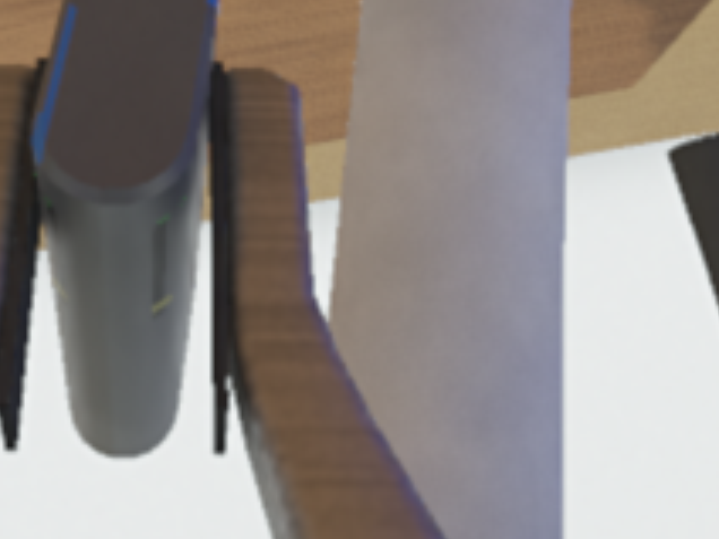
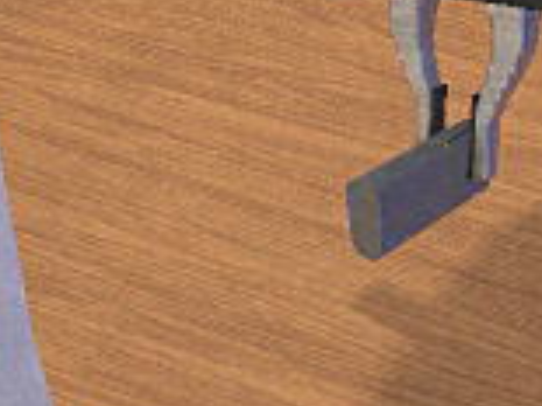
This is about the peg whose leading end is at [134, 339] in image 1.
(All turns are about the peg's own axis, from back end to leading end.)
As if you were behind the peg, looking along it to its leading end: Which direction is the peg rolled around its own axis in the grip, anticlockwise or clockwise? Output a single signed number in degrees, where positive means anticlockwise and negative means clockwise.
-8
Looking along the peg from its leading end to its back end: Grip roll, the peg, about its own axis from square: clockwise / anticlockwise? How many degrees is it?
anticlockwise, 8°
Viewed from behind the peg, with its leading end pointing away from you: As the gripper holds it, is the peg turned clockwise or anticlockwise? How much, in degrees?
clockwise, 8°
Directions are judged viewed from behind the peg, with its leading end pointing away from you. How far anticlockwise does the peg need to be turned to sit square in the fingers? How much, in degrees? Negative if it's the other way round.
8
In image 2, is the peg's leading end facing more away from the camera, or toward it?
toward
